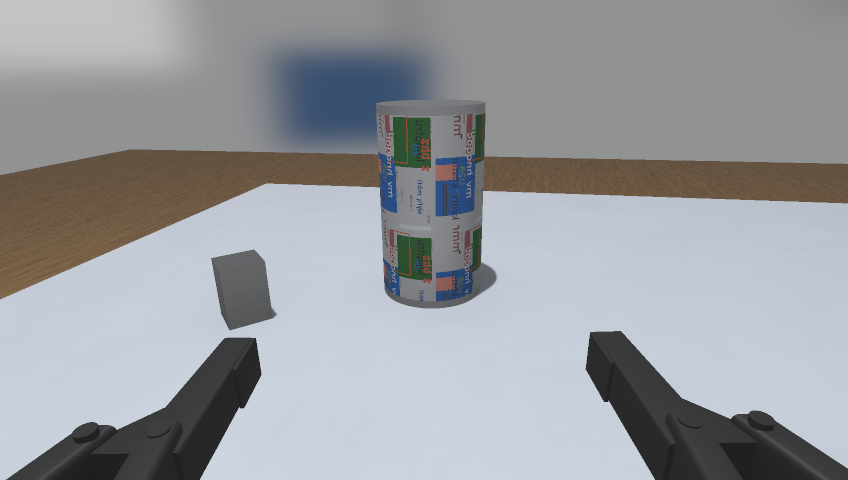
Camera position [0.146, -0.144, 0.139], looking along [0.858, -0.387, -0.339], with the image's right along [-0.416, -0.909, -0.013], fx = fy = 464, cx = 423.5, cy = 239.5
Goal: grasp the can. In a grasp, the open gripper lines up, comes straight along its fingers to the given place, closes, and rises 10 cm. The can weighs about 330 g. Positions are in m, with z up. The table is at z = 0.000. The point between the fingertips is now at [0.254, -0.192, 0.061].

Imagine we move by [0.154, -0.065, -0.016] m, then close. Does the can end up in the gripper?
Yes.

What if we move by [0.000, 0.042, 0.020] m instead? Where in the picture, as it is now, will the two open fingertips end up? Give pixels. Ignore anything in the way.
[70, 329] and [464, 322]

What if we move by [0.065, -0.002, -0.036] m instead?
[258, 348] and [477, 345]
